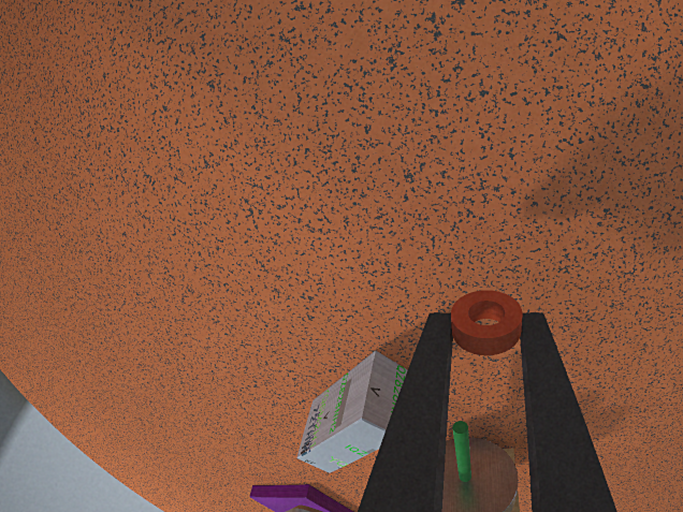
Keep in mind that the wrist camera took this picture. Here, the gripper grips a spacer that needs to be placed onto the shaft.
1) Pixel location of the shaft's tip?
(460, 427)
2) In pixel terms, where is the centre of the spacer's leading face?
(486, 330)
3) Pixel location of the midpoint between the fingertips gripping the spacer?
(486, 319)
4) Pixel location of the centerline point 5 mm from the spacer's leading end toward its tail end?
(486, 318)
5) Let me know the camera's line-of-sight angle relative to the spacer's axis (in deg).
45
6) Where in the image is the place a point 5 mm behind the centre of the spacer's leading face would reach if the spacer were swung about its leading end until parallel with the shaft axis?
(486, 318)
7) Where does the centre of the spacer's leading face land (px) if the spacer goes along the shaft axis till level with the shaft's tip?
(486, 439)
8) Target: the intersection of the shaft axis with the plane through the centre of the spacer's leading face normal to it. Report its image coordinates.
(451, 316)
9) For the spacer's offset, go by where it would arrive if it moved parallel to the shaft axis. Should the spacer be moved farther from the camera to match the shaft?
Yes
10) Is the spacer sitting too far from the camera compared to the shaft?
No
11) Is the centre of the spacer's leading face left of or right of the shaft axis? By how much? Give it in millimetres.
10.5 mm right
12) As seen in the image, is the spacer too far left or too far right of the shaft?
Too far right
